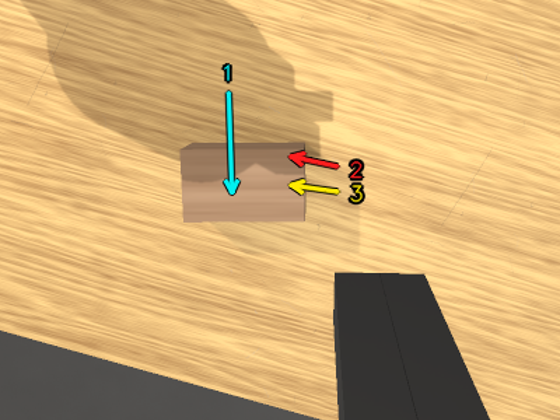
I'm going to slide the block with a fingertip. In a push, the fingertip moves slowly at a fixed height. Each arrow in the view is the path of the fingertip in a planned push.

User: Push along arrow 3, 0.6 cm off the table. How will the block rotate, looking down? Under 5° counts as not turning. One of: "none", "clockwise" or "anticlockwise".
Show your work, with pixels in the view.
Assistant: The push goes from [337, 191] to [291, 185].
In the view, it goes mostly left.
The center of mass is at [246, 181].
The push's line passes through the center of mass.
Pushing left, through the center of mass, slides it with almost no turn.
Answer: none
